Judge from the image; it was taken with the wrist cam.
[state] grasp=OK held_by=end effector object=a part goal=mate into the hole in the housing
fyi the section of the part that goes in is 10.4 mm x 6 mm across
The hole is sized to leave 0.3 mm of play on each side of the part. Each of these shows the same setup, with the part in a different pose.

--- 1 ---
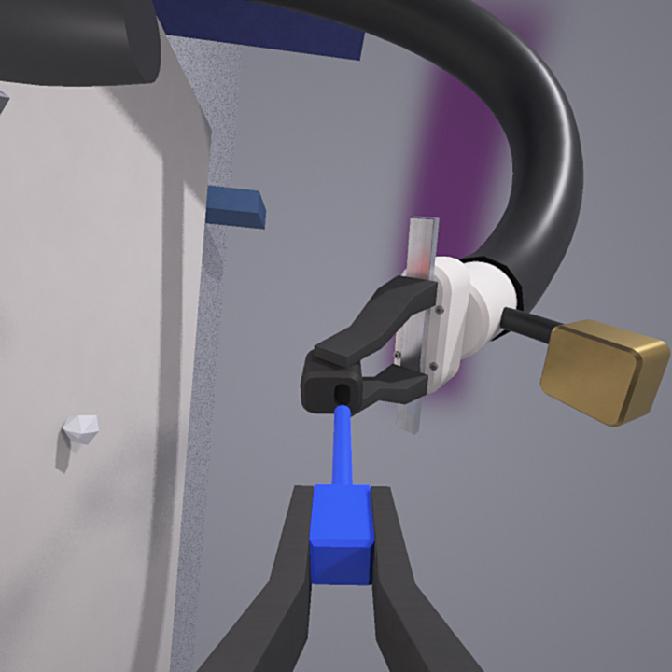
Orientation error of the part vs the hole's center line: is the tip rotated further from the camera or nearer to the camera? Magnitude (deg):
0.0°
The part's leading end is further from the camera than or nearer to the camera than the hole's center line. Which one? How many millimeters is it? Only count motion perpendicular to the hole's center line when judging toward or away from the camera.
0.0 mm
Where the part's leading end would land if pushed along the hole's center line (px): (342,395)
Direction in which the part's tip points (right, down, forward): [0.02, -0.39, 0.92]

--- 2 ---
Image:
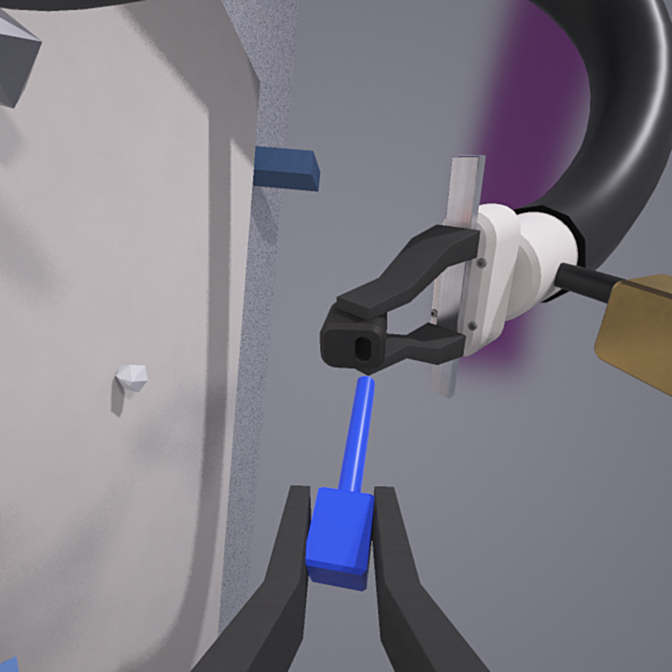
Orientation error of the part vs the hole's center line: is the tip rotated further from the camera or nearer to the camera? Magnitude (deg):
15.5° nearer
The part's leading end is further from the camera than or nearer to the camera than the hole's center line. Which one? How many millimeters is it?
3.4 mm further
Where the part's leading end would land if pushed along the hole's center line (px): (370,358)
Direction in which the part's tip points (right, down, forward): [0.18, -0.68, 0.71]
